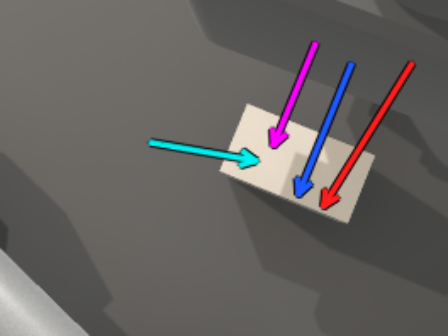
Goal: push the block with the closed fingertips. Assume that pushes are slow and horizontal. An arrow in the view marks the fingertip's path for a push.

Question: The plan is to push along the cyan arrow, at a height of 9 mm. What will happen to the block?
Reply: It slides along with almost no turn.

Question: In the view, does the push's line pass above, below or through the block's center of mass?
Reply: Through it

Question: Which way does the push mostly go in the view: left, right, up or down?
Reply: right

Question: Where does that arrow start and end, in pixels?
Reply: From (151, 142) to (255, 160)
